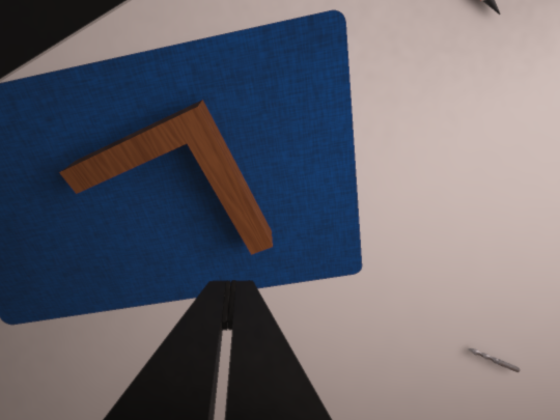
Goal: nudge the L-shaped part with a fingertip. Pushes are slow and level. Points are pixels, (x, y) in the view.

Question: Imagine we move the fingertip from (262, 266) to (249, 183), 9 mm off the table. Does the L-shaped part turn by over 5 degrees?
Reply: Yes

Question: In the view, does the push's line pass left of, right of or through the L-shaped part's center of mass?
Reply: Right of it
